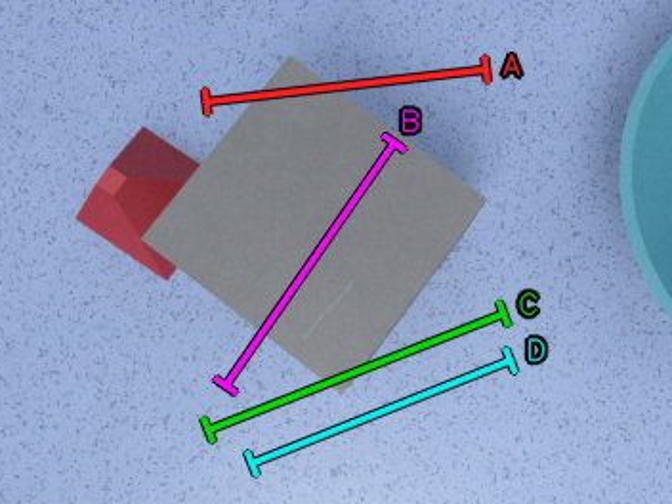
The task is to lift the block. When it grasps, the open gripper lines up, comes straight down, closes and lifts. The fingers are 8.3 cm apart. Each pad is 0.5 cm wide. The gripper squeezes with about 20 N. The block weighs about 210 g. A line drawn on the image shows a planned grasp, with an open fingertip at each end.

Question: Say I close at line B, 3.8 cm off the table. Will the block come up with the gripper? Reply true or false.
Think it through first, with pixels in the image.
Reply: Open fingertips: (225, 385) and (394, 142)
Way in: clear.
The fingers overlap it by 2.2 cm from their tips.
Width at the pads: 5.9 cm
Once gripped, the pads press on it head-on.
Weight: about 210 g
Center of mass: (328, 235), 0.2 cm horizontally from the middle of where it's gripped
The pads can hold that.
Answer: true
